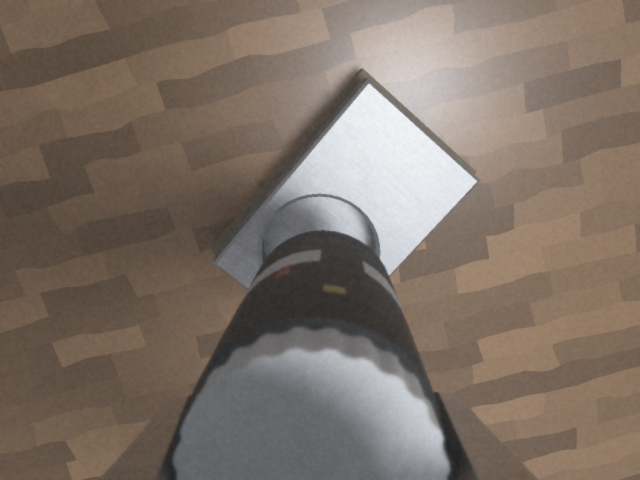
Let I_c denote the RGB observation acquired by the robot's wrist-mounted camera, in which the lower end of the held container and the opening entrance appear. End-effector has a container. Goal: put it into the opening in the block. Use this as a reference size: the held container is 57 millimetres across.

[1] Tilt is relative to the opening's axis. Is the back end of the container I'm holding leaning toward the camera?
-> Yes.
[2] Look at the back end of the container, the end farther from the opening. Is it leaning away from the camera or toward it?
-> Toward it
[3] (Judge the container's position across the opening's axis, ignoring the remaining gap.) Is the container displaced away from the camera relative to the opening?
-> No
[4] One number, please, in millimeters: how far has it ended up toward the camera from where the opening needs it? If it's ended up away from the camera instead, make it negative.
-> +2 mm
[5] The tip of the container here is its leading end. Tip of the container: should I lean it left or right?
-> Left.
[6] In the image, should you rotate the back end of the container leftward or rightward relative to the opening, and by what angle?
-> Rightward, 2°
